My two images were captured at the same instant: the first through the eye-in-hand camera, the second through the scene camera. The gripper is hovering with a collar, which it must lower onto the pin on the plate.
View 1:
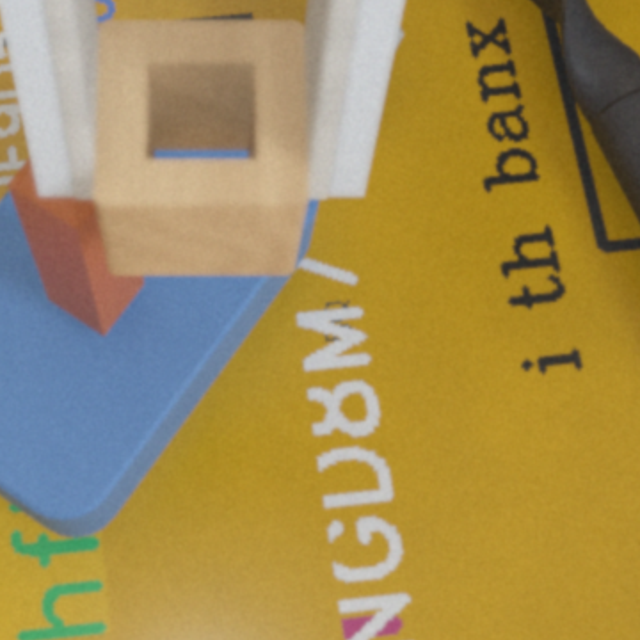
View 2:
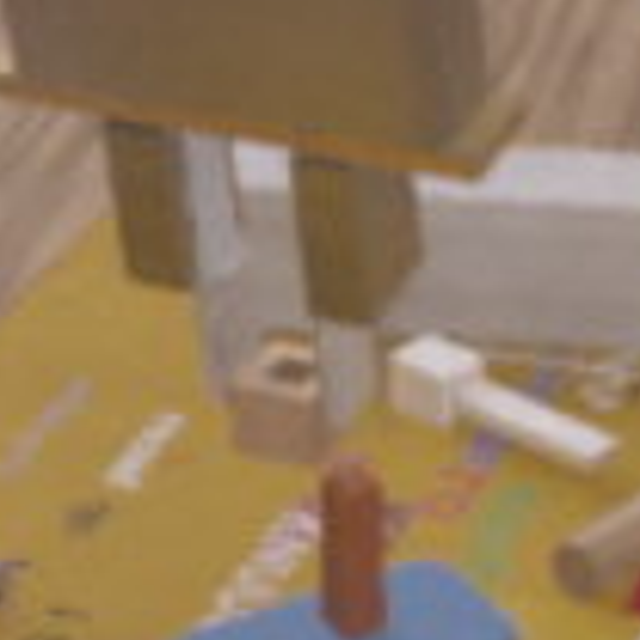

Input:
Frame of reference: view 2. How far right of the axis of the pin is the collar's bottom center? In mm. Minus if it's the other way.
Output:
-11

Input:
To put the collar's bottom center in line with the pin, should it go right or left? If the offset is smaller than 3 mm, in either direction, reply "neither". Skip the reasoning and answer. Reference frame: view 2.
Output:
right

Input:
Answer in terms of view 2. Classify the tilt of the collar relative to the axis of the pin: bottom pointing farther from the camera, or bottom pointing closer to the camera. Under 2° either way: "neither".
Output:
neither

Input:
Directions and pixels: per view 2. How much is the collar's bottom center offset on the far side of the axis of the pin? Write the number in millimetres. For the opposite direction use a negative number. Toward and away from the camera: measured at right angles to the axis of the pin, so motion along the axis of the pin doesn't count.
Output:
10

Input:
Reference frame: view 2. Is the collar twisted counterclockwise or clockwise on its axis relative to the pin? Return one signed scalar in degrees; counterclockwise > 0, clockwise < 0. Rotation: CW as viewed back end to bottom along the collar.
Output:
35

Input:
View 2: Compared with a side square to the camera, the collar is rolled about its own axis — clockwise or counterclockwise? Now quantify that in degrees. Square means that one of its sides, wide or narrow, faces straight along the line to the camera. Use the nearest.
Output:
Can't tell exactly from this view: somewhere between 54° clockwise and 24° clockwise. A closer look or another angle would help.
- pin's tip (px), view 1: (66, 167)
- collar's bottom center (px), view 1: (201, 192)
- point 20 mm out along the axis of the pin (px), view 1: (38, 52)
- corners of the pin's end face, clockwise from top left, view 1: (60, 131), (107, 160), (72, 203), (25, 173)
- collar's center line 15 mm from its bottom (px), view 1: (201, 111)
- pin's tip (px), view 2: (351, 473)
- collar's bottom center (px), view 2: (294, 439)
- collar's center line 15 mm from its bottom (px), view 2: (292, 371)
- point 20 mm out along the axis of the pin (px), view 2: (349, 381)
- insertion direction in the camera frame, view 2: [-0.01, 0.94, 0.34]
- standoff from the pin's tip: 2 mm
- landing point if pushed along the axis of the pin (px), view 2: (294, 449)
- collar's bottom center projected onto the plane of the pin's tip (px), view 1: (201, 202)
